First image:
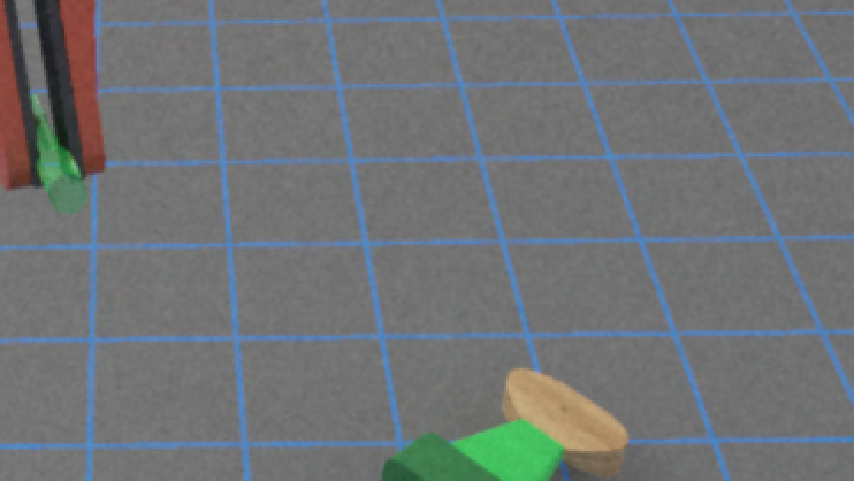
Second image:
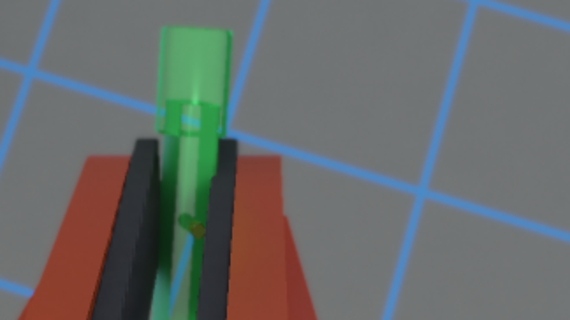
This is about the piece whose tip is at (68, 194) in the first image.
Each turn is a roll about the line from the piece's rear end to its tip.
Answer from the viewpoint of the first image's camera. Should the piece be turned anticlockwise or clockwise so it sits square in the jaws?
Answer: clockwise
